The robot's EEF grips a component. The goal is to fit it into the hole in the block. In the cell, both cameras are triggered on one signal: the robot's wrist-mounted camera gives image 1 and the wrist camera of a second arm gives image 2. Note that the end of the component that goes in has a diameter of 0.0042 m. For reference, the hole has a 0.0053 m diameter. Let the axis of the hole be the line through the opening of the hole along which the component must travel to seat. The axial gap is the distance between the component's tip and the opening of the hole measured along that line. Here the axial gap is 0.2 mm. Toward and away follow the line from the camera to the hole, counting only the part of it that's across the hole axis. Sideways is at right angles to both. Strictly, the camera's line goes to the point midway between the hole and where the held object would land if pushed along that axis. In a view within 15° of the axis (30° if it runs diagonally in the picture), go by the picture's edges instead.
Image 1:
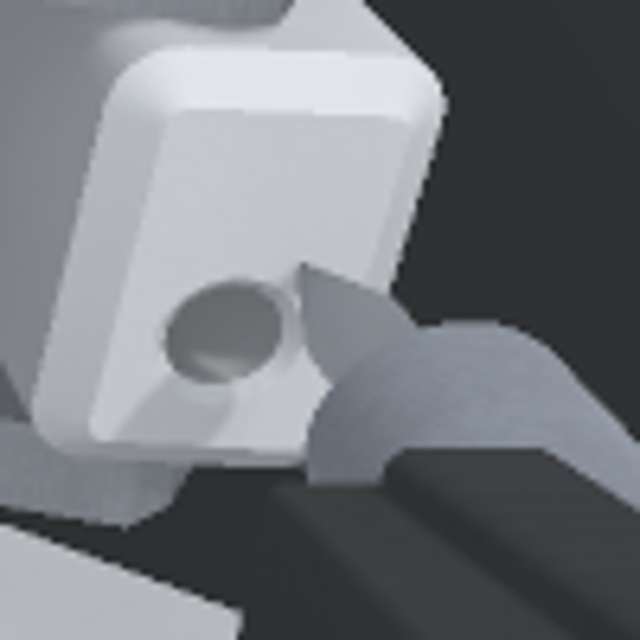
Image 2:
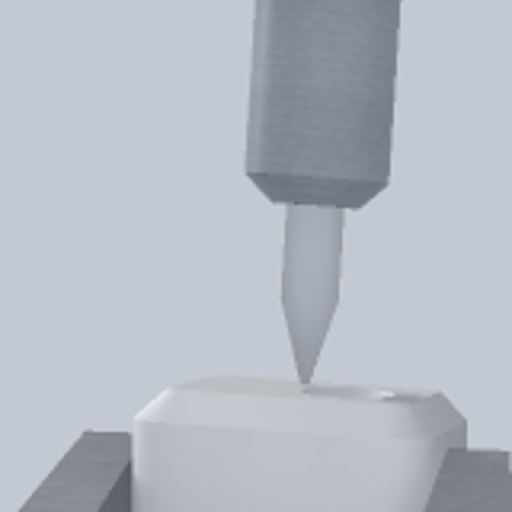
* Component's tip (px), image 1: [303, 269]
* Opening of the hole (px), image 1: [227, 342]
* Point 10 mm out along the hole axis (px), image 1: [297, 447]
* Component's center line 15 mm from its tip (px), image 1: [434, 430]
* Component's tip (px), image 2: [304, 383]
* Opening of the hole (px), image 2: [348, 392]
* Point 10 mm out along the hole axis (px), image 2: [354, 256]
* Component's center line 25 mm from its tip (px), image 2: [325, 46]
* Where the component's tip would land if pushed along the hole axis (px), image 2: [304, 385]
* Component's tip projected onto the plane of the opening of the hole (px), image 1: [302, 267]

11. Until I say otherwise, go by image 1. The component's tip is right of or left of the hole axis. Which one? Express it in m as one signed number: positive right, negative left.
0.0044

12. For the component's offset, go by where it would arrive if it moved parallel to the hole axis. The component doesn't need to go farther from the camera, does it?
Yes, it does.

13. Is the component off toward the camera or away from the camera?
toward the camera

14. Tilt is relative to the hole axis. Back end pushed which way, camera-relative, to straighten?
Toward the camera.

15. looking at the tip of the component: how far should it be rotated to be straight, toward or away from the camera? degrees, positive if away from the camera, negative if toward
+2°

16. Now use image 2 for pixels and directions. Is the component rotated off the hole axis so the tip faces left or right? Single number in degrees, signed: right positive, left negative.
-1
